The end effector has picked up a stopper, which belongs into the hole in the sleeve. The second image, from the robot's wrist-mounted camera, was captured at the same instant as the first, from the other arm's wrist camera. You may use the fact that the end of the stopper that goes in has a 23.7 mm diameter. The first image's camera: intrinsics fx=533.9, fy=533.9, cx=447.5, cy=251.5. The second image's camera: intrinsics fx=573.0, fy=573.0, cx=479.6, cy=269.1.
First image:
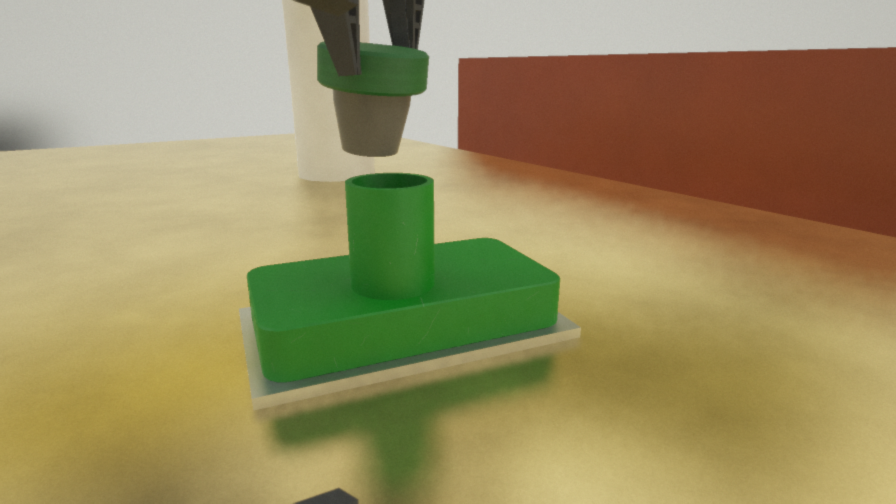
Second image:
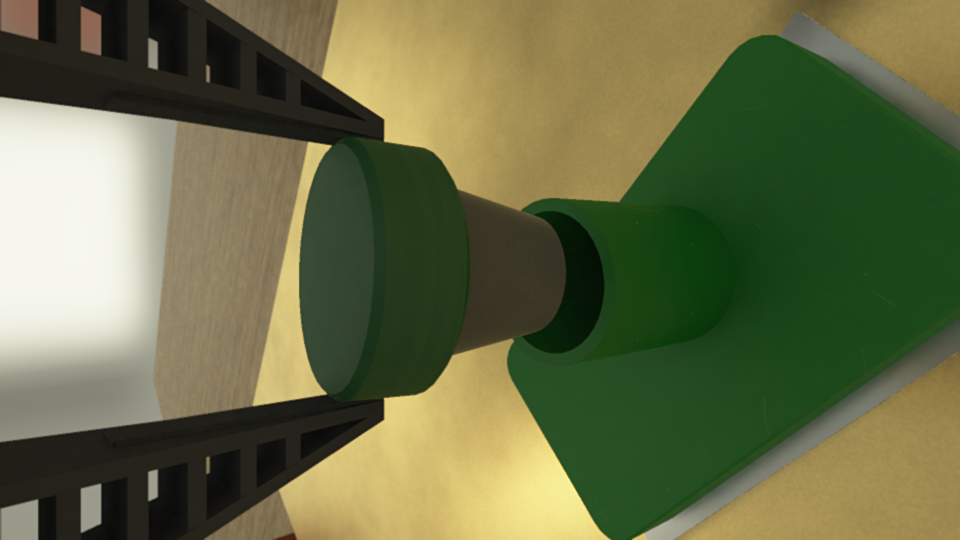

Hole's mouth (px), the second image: (548, 282)
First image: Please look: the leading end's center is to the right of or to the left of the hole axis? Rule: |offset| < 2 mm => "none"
Left
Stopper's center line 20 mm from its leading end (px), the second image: (409, 270)
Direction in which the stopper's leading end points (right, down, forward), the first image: [-0.10, 0.90, 0.42]
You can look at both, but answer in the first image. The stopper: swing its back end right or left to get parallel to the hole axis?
Left
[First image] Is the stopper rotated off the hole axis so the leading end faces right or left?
Left
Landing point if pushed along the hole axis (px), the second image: (572, 271)
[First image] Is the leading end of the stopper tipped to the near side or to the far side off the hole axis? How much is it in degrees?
6.5° to the far side
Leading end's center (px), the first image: (370, 149)
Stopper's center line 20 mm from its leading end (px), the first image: (372, 85)
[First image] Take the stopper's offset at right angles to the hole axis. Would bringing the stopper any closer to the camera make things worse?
No
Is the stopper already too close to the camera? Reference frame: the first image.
No
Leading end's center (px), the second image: (528, 274)
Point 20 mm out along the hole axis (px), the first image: (387, 117)
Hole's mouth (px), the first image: (389, 180)
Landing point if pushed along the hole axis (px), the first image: (371, 180)
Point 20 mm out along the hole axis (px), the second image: (454, 288)
